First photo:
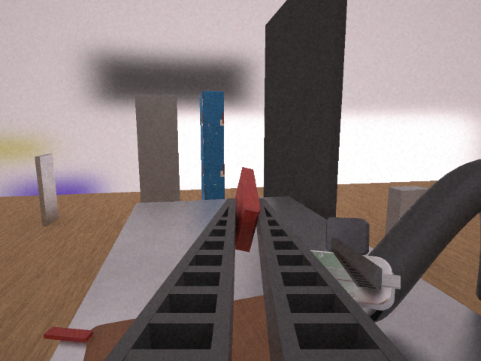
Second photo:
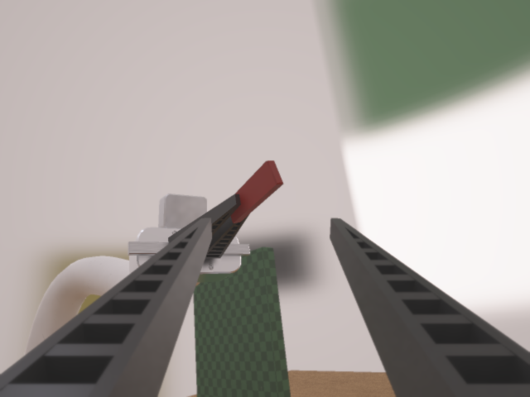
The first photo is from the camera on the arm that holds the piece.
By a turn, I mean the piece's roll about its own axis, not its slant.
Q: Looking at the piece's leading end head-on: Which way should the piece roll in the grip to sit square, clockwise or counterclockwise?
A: clockwise

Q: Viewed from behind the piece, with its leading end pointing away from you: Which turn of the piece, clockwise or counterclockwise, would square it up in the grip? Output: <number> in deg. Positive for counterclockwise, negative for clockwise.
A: 12.9

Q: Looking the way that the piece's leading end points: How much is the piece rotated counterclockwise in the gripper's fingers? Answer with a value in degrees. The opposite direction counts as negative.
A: -12.9
